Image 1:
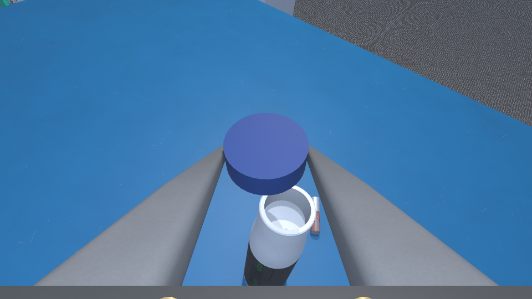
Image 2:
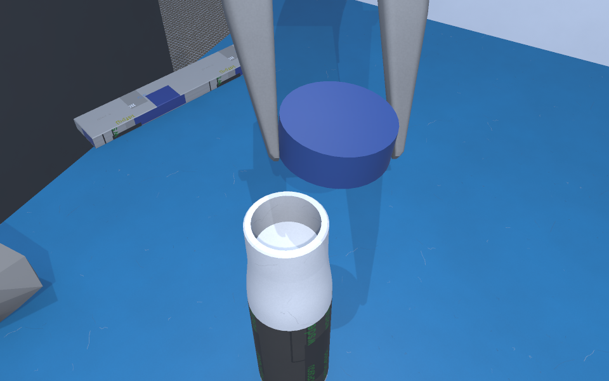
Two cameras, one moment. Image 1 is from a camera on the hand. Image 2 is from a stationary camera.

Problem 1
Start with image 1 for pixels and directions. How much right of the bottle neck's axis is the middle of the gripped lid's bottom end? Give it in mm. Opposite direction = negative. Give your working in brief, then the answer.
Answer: Bottom at [265, 160], bottle neck at [287, 207]
Gap along the axis ≈ 45.0 mm
Pushed straight on, it lands at [258, 201]
Its miss has a component of 29.8 px left
Scale that way ≈ 1.52 px/mm
Offset = 29.8 / 1.52 = 19.6 mm
Answer: -19.6
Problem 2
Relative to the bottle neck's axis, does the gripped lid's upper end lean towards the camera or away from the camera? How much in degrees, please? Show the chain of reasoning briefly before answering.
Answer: If it were straight, the gripped lid would be seen about 37° from end-on
It's seen about 36° from end-on
Its upper end leans 37 - 36 = 1° towards the camera, so its bottom points away from the camera
Answer: towards, 1°
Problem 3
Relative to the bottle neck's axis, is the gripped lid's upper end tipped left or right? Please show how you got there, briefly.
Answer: Bottom at [265, 160]
10 mm back along its center line: [265, 149]
If it were straight, that would be at [268, 149]
The difference has a component of 1.9 px left
At about 1.92 px/mm, that's 1.9 / 1.92 = 1.0 mm
Its upper end leans asin(1.0 / 10) = 6° that way, so its bottom points right
Answer: left
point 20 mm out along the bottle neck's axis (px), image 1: [293, 192]
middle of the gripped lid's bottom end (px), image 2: [333, 148]
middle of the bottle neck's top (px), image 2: [286, 222]
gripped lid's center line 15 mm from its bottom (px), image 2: [339, 117]
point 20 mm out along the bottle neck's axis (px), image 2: [284, 191]
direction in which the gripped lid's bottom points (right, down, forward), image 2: [-0.09, 0.69, 0.72]
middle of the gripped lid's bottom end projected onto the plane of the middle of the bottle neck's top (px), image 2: [330, 224]
